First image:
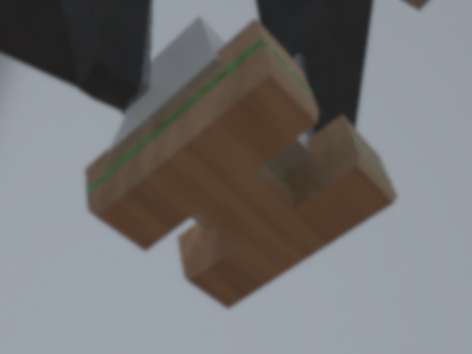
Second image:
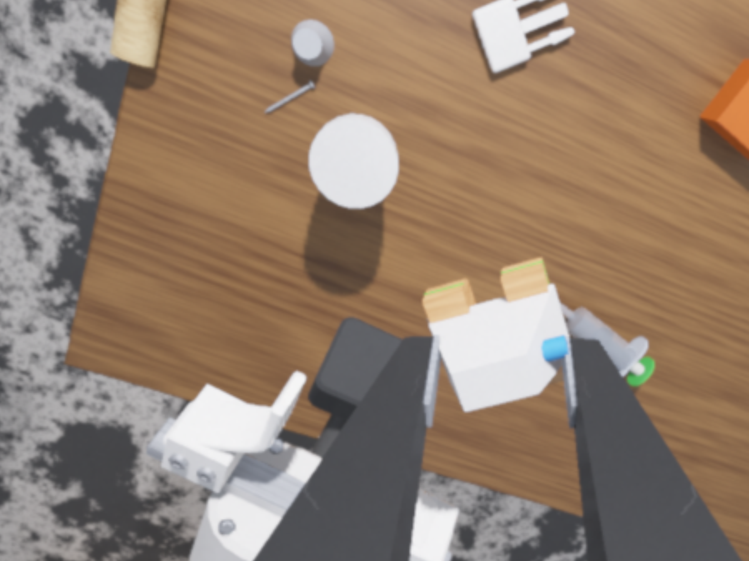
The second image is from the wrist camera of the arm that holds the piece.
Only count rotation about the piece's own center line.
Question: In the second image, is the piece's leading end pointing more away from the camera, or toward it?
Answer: away
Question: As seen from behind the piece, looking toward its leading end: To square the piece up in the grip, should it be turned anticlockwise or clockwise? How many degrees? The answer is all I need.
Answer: 17.5 degrees clockwise
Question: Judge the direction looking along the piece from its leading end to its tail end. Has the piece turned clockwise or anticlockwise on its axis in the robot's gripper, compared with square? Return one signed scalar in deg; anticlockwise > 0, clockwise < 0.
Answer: -17.5
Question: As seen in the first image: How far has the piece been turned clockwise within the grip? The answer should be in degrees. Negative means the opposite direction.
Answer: 17.5
